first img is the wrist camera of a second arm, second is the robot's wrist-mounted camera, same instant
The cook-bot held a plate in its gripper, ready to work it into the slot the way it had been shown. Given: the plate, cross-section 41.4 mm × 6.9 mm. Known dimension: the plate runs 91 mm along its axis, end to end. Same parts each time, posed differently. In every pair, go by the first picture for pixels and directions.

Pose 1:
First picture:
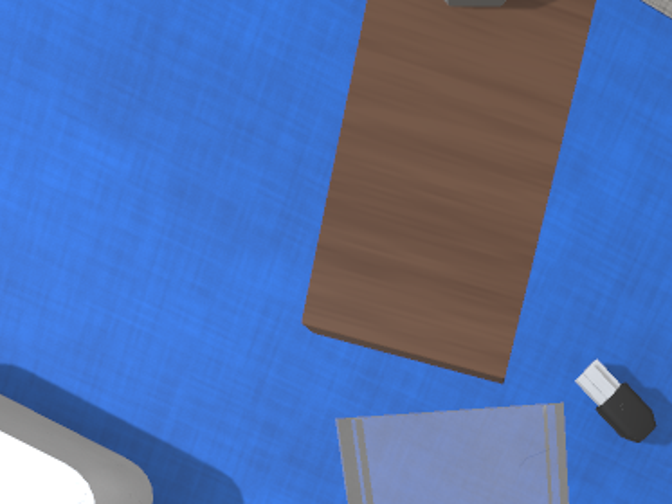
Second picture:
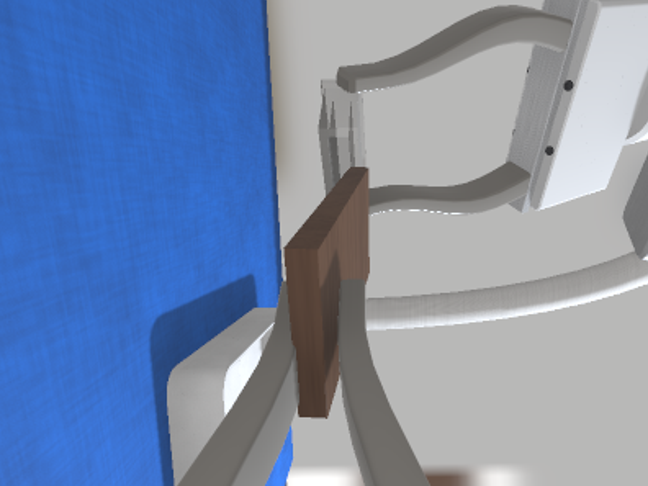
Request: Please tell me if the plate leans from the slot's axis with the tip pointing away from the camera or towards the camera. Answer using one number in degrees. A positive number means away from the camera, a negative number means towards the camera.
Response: -4

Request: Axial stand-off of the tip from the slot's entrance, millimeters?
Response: 12 mm

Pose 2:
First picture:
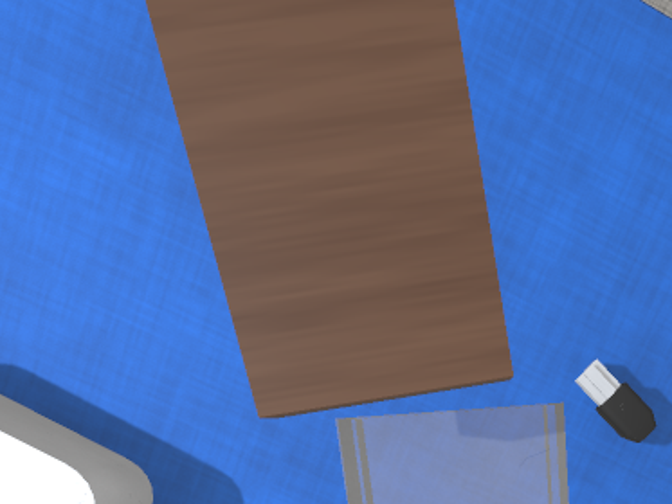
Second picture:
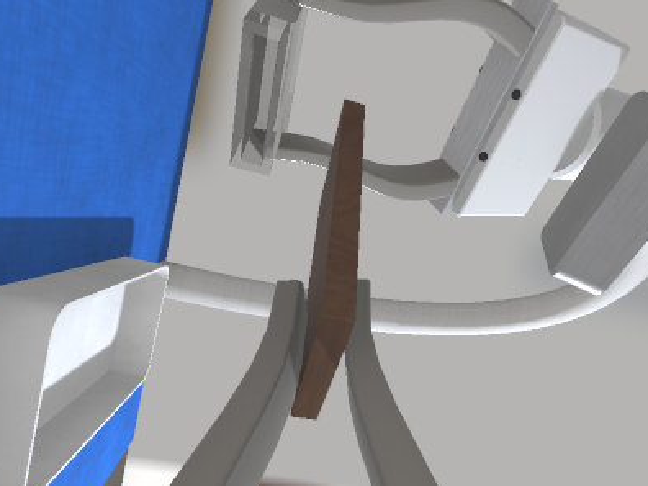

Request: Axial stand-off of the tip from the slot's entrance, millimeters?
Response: 2 mm

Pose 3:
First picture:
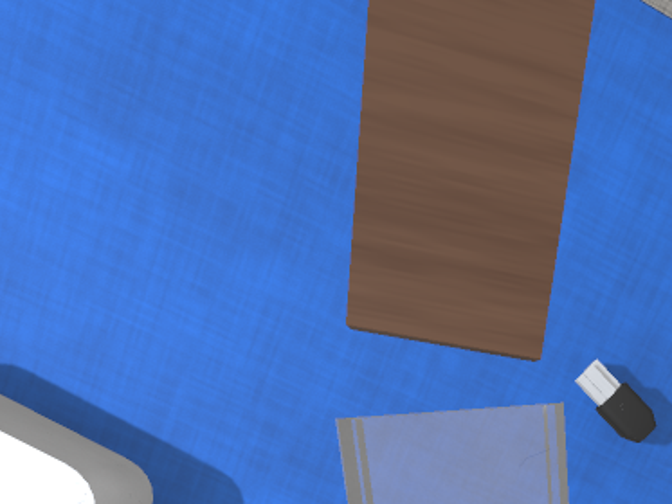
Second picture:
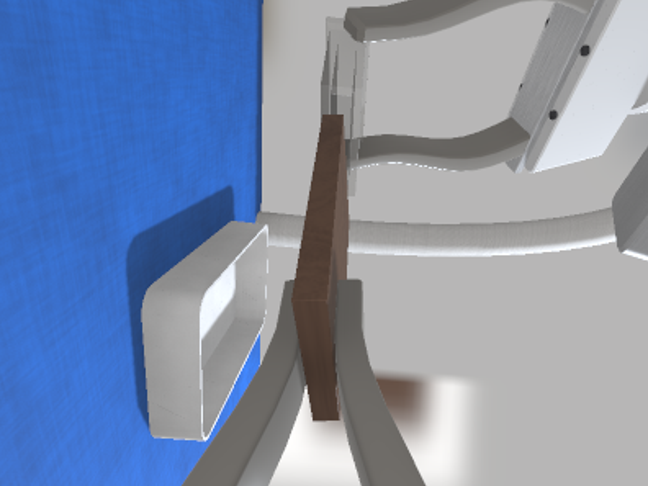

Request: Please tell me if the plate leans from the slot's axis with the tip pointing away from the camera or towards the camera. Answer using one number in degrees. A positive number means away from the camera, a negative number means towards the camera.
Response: +2

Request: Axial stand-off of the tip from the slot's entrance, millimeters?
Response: 14 mm

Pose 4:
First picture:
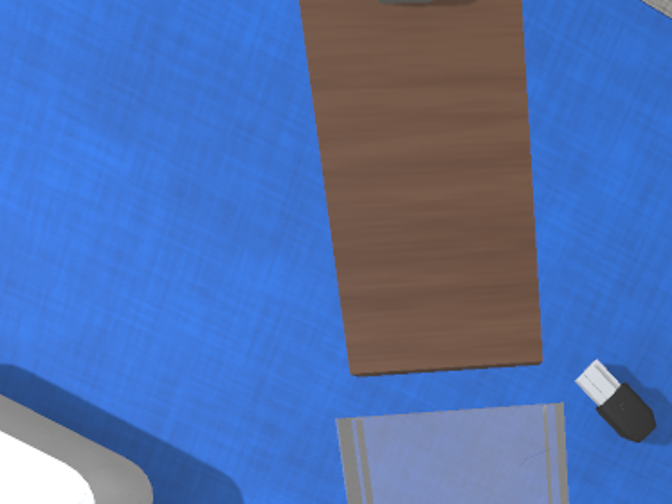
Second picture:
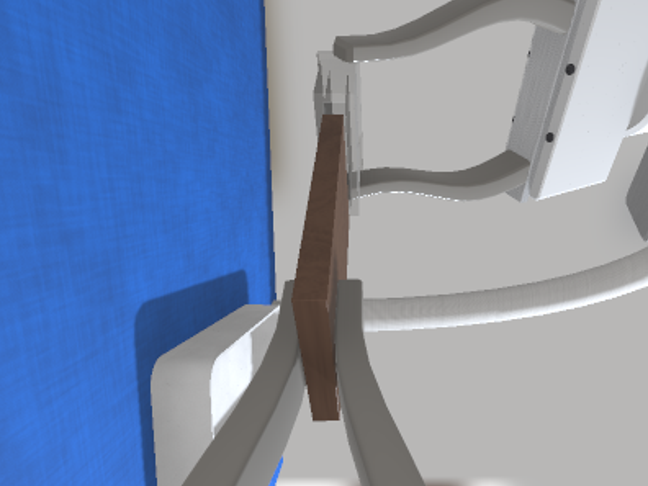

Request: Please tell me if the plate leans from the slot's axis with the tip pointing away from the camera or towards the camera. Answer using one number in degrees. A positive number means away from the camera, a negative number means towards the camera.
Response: 0

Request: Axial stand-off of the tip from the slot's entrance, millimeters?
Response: 9 mm

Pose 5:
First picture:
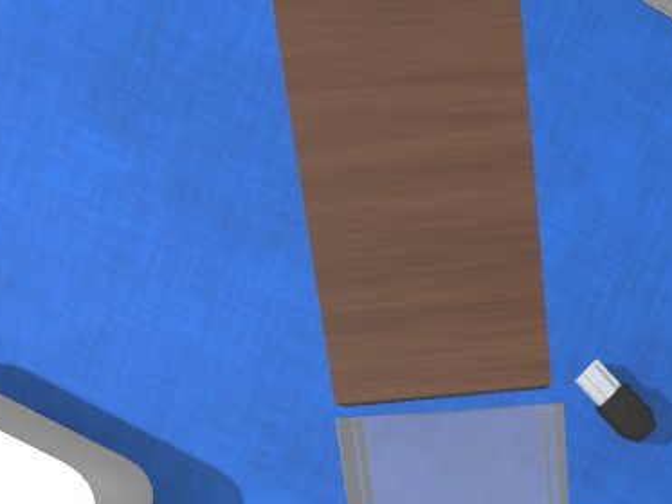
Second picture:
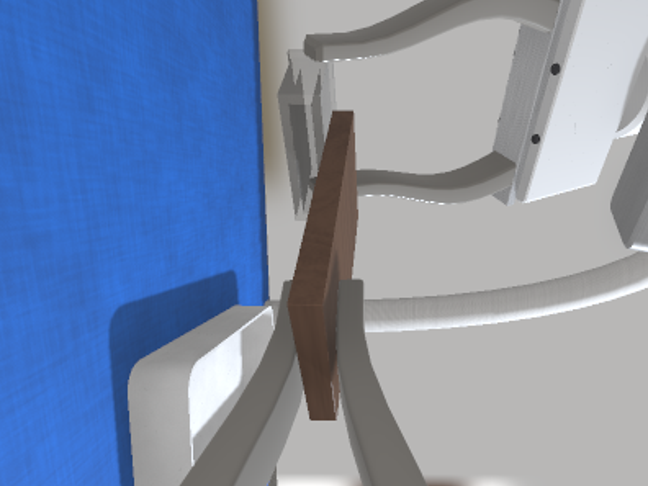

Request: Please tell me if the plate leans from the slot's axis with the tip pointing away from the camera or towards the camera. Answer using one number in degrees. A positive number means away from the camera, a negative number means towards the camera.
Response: -2

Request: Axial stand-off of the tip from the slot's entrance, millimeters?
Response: 3 mm
